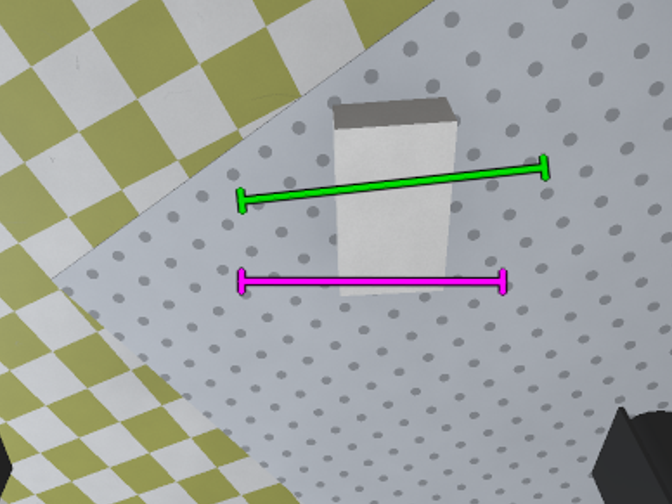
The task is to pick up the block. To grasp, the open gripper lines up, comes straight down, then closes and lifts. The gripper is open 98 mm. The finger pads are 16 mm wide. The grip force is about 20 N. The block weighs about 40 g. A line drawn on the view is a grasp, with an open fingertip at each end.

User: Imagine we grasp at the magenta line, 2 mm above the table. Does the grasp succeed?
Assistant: No.
